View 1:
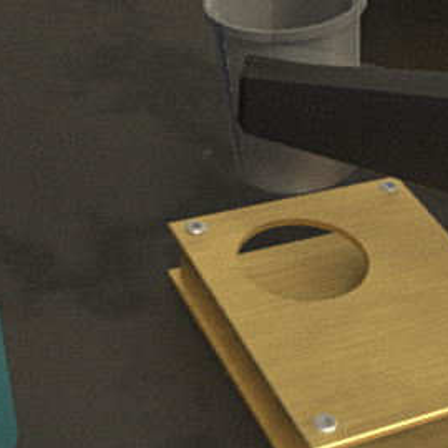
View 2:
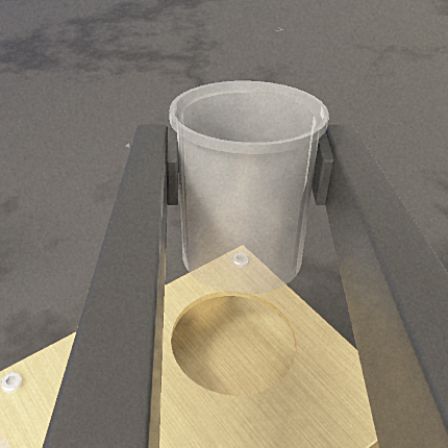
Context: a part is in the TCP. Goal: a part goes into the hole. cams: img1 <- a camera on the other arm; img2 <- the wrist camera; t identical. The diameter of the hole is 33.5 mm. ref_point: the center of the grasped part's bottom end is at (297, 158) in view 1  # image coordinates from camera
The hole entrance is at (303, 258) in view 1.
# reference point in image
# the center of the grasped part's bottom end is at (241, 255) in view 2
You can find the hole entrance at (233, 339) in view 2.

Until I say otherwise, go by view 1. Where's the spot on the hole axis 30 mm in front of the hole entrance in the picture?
(314, 155)
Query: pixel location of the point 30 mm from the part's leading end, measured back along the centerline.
(287, 36)
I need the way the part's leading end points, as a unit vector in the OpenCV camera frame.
[0.06, 0.72, 0.70]
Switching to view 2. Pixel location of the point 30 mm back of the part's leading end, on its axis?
(246, 146)
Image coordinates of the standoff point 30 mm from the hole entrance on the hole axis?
(239, 260)
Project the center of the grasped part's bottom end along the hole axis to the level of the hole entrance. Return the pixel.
(236, 327)
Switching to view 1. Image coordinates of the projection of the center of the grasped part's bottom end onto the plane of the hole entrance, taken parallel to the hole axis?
(288, 253)
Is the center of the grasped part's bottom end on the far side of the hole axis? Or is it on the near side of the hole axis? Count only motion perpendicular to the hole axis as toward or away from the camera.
Far side
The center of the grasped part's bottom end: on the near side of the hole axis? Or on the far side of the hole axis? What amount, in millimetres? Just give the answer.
Far side, 1 mm
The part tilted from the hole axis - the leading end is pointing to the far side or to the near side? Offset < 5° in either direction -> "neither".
neither
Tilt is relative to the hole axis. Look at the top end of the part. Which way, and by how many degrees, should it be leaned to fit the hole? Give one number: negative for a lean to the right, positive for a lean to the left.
-9°
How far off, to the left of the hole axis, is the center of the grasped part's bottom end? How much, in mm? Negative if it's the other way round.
4
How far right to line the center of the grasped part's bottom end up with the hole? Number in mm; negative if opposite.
4
